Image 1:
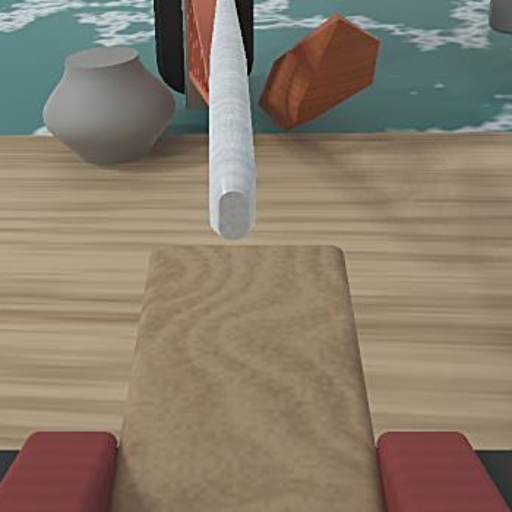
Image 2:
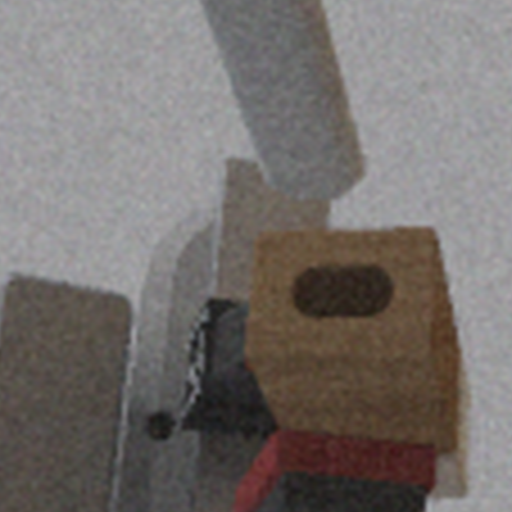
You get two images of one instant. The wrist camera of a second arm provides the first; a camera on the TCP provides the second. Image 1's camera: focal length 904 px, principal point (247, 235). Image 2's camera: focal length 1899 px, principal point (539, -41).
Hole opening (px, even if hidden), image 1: (247, 344)
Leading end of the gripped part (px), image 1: (233, 216)
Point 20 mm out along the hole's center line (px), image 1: (247, 233)
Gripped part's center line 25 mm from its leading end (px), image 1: (229, 124)
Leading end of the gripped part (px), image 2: (319, 186)
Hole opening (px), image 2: (342, 291)
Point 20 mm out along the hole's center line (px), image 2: (319, 220)
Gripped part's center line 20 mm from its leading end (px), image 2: (290, 93)
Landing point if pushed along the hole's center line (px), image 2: (348, 278)
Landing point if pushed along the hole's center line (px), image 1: (229, 350)
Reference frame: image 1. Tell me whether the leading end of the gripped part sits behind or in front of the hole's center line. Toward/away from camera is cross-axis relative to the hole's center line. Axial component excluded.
Behind
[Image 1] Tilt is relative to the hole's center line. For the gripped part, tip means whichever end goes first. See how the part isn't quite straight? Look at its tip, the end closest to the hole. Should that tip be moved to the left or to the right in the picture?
Left
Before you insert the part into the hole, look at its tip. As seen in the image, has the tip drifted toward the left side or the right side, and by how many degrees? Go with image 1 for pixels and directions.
The right side, 2 degrees
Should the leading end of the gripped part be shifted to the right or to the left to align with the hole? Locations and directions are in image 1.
Right
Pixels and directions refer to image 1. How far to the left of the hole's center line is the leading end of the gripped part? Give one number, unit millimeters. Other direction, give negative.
2
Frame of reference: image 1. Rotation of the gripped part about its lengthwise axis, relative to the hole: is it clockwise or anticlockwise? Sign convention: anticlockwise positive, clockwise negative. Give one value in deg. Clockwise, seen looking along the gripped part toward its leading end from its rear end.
0
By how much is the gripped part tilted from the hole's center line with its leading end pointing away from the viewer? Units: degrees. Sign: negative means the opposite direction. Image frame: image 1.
1
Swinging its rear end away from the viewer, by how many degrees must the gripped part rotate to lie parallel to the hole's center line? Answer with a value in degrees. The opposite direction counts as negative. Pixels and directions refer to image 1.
1
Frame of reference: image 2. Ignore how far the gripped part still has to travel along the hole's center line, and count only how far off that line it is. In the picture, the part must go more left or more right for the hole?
More left
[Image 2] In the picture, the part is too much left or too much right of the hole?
Too much right
